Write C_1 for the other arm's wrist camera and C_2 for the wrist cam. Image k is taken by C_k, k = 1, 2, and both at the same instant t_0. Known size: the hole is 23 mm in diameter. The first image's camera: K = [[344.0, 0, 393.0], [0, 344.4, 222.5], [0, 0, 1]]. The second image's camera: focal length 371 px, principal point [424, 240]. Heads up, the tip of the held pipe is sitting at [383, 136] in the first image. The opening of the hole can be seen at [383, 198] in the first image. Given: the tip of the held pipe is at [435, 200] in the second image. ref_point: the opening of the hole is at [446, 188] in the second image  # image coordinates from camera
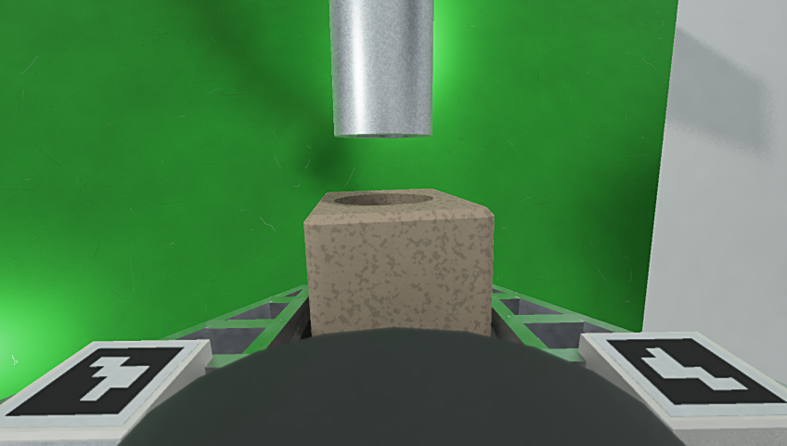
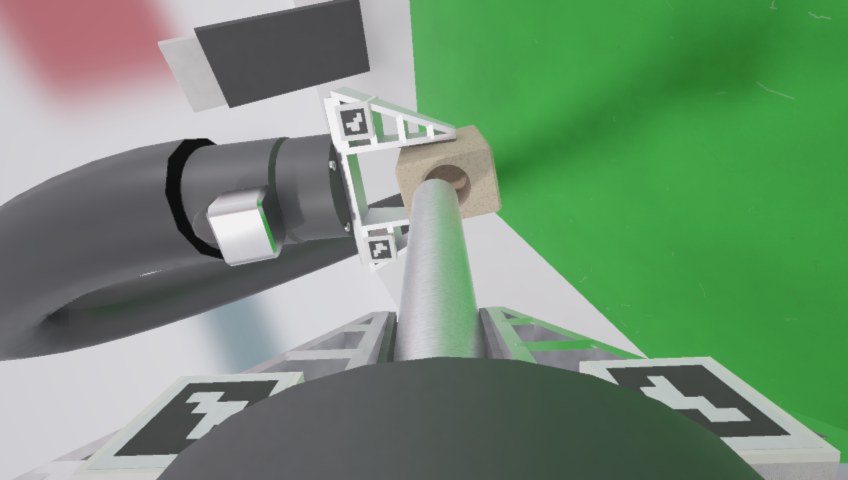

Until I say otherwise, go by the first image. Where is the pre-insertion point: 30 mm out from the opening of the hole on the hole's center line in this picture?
[379, 60]
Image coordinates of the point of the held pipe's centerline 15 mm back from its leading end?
[382, 58]
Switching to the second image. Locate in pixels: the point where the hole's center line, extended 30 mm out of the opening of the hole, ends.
[450, 211]
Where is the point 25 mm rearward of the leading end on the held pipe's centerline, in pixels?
[435, 223]
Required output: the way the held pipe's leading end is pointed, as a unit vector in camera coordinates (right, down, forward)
[0.02, -0.46, 0.89]
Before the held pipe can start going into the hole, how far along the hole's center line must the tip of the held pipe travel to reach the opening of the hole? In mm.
13.7 mm
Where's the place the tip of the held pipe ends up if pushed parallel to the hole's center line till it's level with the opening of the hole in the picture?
[434, 190]
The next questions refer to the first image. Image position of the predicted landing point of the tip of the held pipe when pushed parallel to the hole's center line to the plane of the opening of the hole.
[385, 201]
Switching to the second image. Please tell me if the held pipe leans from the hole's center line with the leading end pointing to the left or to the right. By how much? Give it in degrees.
1 degree right
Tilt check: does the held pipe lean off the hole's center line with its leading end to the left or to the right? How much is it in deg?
1 degree right
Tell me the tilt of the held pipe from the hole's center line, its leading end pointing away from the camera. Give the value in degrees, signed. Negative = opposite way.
-1
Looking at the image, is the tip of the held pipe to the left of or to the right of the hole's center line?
left
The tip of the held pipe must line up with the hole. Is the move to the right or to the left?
right
